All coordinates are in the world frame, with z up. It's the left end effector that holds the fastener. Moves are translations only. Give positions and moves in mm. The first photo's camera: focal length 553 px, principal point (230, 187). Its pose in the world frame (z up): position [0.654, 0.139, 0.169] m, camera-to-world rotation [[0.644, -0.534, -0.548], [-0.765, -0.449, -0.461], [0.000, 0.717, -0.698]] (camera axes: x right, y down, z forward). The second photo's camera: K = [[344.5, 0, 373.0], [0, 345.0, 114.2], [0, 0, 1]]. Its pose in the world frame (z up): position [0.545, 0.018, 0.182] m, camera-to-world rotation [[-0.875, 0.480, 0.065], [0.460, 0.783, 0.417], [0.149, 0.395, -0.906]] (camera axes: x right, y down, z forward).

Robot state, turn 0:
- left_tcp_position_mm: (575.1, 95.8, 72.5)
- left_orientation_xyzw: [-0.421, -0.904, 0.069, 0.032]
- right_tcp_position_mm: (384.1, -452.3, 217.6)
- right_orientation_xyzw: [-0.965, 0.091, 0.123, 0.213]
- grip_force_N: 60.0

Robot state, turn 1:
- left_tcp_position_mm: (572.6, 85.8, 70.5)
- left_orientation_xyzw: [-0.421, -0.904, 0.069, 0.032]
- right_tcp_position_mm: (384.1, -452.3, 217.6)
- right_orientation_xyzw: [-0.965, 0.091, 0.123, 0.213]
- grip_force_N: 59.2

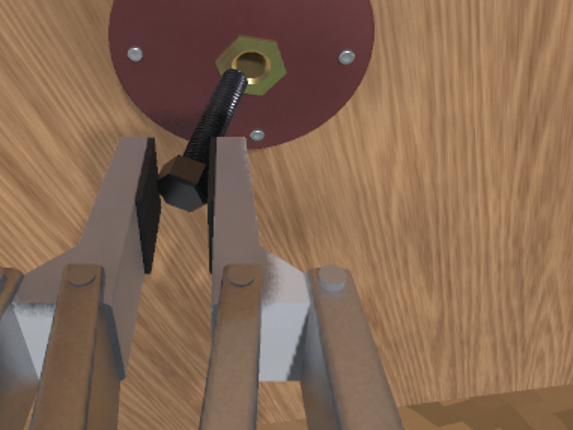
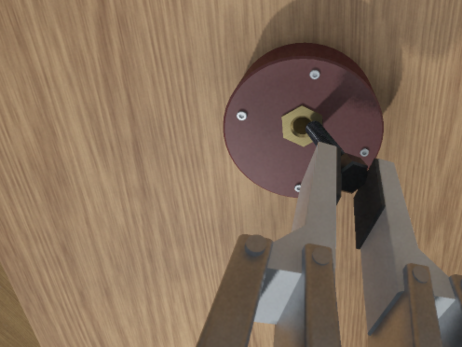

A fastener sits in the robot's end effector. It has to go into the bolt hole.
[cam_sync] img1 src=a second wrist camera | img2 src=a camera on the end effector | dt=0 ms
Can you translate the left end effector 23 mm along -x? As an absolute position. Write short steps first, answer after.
Now at (572.6, 85.8, 70.5)
Move by (-23.0, 0.0, 0.0)
x: 572.6 - 23.0 = 549.6
y: 85.8 + 0.0 = 85.8
z: 70.5 + 0.0 = 70.5
=> (549.6, 85.8, 70.5)
